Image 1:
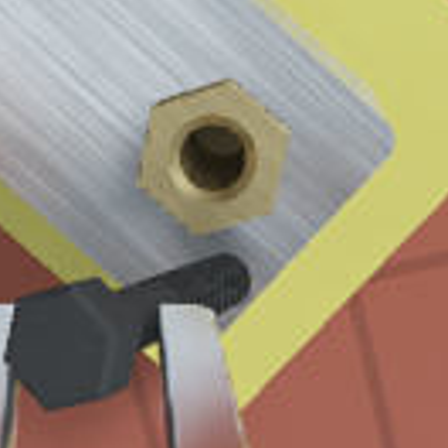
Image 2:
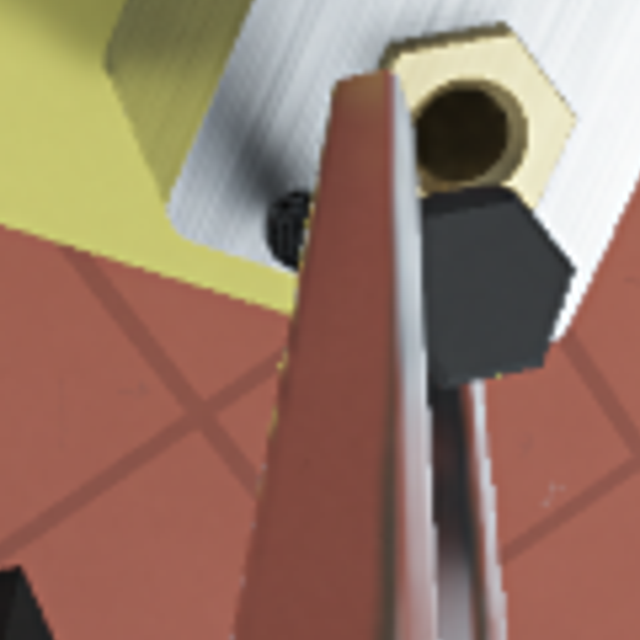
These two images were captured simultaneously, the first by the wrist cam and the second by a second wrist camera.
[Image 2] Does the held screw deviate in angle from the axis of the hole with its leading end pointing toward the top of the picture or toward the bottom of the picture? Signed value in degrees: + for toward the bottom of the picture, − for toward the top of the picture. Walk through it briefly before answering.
Leading end at (305, 230)
50 mm back along its center line: (462, 282)
If it were straight, that would be at (459, 491)
The difference has a component of 192.9 px toward the top of the picture
At about 12.92 px/mm, that's 192.9 / 12.92 = 14.9 mm
Its tail end leans asin(14.9 / 50) = 17° that way, so its leading end points toward the bottom of the picture
Answer: 17

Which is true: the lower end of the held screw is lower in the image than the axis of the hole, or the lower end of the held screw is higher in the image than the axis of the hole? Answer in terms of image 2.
lower
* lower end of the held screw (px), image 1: (225, 280)
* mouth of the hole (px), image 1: (212, 159)
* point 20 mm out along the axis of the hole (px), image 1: (203, 185)
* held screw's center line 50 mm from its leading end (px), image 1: (75, 342)
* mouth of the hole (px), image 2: (465, 140)
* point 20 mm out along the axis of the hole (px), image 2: (532, 218)
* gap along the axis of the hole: 1.2 mm
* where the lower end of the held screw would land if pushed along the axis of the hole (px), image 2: (302, 225)
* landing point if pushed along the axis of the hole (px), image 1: (226, 278)

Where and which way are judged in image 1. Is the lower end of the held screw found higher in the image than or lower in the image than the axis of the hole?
lower

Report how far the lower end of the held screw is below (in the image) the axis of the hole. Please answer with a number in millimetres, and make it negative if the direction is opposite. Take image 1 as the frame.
17.0
